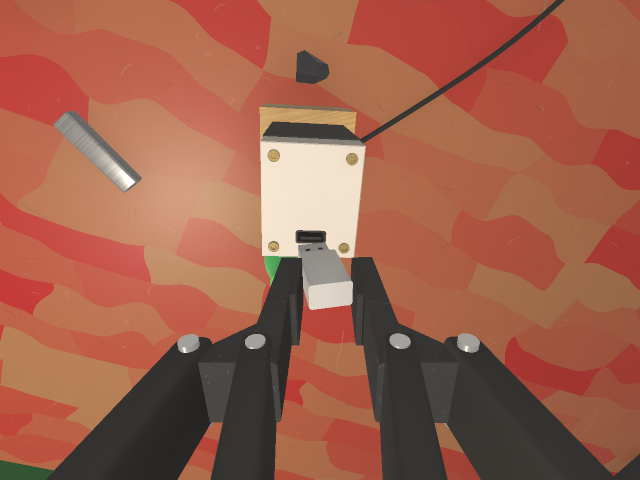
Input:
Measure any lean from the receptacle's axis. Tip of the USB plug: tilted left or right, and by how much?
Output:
Left by 8°

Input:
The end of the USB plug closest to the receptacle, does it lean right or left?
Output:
It leans left.

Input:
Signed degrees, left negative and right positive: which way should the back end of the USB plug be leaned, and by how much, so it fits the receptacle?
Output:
-8°

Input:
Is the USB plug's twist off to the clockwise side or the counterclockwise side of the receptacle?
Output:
counterclockwise

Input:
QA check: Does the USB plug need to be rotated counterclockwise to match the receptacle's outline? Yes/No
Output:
No

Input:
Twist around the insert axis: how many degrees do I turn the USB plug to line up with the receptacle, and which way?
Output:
4°, clockwise
